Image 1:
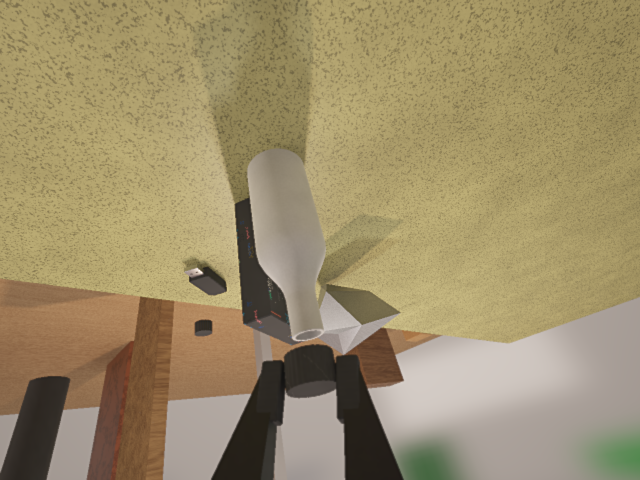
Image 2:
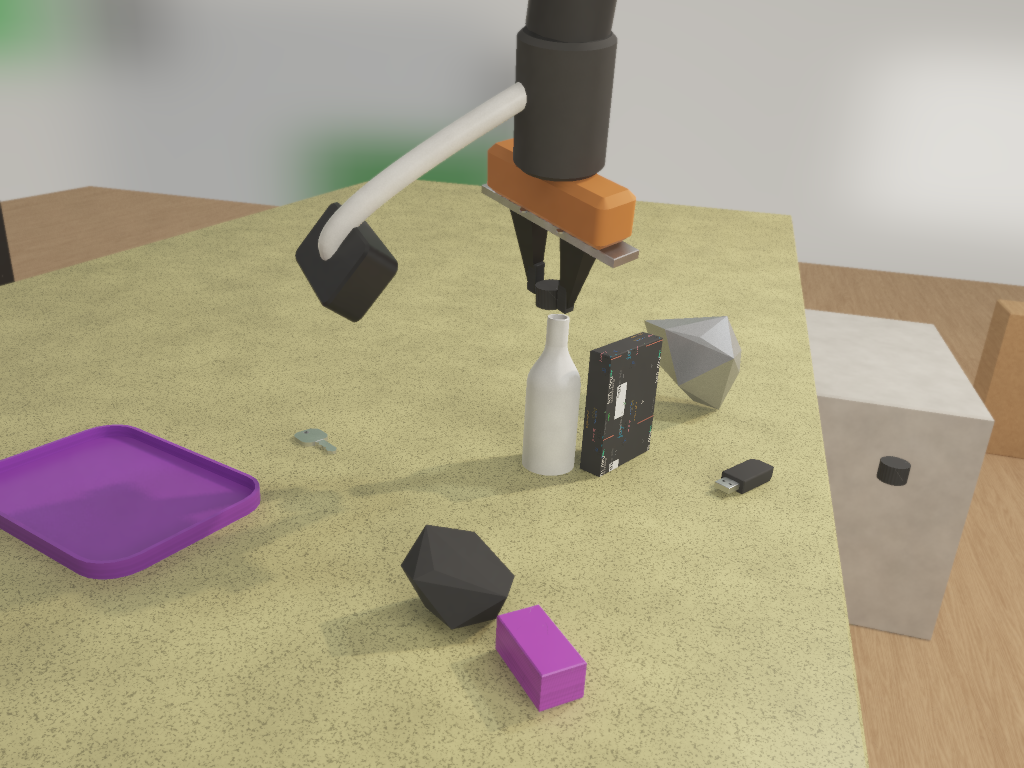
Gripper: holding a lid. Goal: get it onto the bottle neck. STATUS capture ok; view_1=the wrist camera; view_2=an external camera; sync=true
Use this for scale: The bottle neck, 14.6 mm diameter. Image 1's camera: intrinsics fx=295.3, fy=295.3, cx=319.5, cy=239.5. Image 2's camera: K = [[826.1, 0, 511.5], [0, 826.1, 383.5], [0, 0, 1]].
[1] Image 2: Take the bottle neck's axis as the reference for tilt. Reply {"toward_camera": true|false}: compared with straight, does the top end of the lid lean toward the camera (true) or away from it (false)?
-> {"toward_camera": true}

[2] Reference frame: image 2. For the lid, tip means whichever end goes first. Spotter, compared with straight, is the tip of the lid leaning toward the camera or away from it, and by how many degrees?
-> Away from the camera, 6.7°

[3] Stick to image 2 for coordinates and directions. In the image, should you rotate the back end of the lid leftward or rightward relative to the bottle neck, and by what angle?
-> Rightward, 4.0°

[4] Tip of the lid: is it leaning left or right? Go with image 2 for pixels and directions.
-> Right.

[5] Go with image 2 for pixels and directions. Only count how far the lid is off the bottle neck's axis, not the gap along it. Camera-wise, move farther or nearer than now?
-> Farther
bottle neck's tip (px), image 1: (308, 335)
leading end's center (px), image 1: (308, 354)
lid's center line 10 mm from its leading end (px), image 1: (311, 380)
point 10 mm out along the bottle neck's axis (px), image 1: (313, 358)
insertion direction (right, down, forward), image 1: [-0.22, -0.80, 0.56]
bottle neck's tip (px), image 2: (558, 316)
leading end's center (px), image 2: (550, 304)
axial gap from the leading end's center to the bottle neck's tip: 10 mm
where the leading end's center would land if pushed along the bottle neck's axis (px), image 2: (549, 318)
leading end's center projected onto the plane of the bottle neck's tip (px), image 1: (304, 330)

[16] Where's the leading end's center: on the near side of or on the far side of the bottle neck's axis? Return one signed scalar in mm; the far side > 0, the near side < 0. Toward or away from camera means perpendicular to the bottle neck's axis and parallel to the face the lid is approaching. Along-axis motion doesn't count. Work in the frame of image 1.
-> -8

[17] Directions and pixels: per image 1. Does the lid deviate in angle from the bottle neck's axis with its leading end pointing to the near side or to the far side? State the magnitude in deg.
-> far side, 6.9°

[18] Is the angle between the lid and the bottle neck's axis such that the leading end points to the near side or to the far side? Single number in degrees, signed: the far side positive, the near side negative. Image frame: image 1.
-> 6.9
